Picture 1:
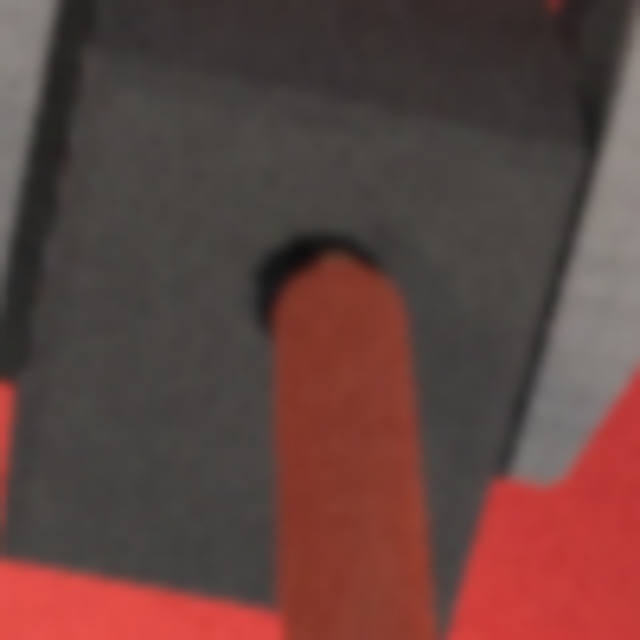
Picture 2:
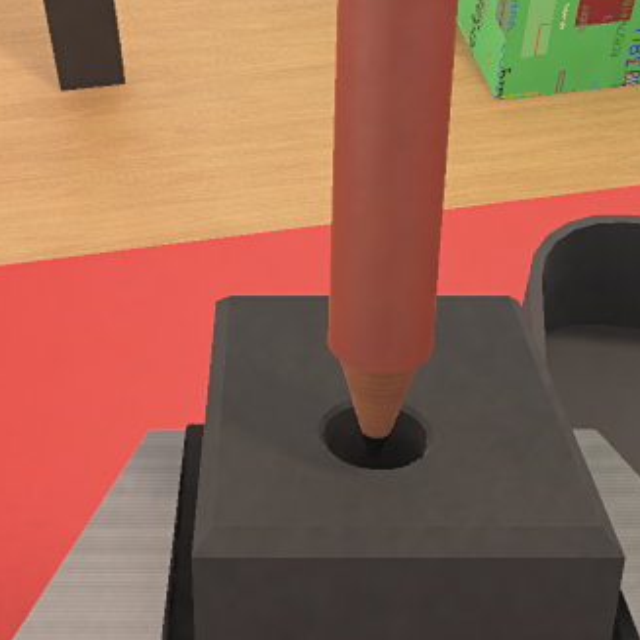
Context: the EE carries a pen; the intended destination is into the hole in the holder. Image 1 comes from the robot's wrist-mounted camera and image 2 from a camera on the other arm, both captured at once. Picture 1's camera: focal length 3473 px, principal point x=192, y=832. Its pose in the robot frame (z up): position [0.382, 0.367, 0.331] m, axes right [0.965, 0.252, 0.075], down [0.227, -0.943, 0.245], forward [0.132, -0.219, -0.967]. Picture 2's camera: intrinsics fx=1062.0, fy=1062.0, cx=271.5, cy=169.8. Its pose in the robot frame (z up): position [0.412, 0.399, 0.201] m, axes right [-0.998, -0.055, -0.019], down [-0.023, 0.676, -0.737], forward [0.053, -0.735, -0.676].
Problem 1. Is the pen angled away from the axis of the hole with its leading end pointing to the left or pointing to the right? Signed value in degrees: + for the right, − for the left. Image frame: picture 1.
0
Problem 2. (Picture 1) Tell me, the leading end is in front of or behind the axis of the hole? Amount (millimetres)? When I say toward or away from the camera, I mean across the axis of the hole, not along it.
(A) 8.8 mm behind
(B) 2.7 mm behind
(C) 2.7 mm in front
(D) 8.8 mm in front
C
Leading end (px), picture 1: x=335, y=254
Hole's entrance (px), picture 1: x=318, y=298
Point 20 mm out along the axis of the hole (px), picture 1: x=326, y=454
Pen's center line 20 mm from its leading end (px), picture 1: x=344, y=408
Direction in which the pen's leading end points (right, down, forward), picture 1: [0.01, -0.54, 0.84]
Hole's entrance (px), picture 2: x=375, y=432
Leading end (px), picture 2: x=374, y=455
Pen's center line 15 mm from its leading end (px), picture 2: x=383, y=271
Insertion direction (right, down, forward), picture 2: [0.00, 0.92, 0.40]
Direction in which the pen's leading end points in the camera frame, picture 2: [0.00, 0.92, 0.40]
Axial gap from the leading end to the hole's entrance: 0.2 mm
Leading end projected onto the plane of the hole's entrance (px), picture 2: x=374, y=457
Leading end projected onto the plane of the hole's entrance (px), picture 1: x=335, y=253
